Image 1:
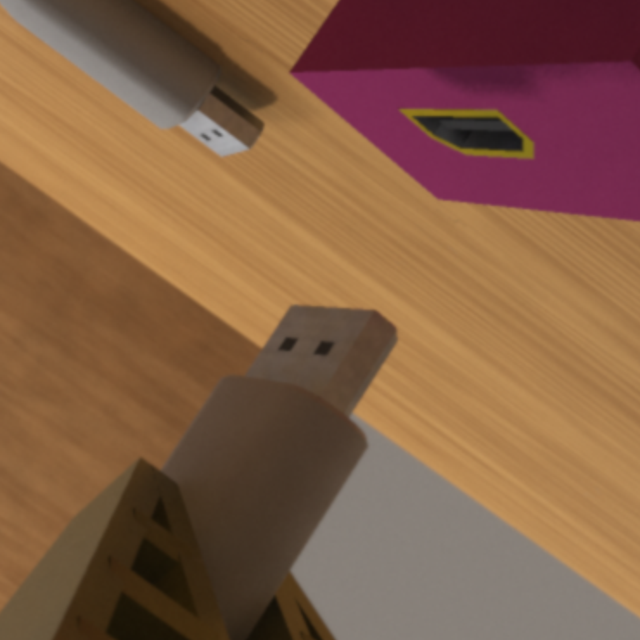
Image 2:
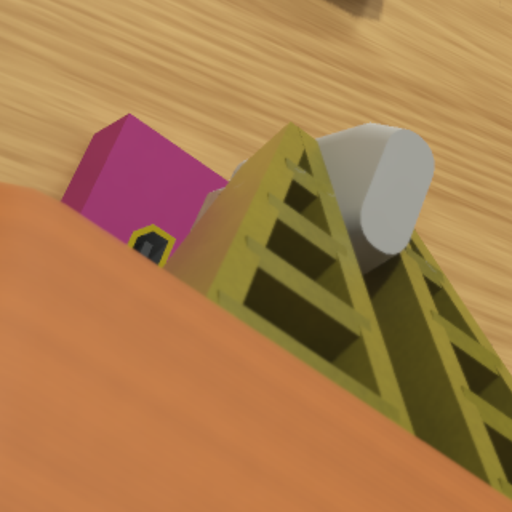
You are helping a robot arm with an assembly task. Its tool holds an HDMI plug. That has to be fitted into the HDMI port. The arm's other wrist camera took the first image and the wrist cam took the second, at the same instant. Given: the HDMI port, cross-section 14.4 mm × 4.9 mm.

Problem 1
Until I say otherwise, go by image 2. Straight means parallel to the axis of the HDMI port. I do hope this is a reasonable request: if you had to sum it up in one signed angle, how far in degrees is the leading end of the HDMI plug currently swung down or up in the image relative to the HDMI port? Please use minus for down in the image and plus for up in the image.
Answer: +5°
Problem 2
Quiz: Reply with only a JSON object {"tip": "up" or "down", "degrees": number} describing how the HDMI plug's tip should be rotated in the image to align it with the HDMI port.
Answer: {"tip": "down", "degrees": 5}
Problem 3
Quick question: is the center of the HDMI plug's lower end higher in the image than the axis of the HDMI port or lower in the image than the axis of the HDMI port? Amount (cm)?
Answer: 0.18 cm higher
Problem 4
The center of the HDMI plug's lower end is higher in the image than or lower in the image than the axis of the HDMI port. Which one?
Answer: Higher
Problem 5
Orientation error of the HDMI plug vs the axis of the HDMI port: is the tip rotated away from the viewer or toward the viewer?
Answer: Away
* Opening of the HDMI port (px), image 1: [472, 132]
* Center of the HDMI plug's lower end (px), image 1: [350, 320]
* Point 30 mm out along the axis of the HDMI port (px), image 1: [277, 421]
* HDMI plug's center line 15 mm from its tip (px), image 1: [257, 465]
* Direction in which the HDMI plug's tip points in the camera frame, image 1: [0.55, -0.82, 0.18]
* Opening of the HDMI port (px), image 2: [137, 274]
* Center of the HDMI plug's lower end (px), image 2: [205, 233]
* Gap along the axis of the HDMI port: 1.91 cm
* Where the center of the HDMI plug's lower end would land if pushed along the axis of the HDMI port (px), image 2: [135, 261]
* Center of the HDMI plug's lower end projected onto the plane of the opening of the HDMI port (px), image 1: [472, 140]
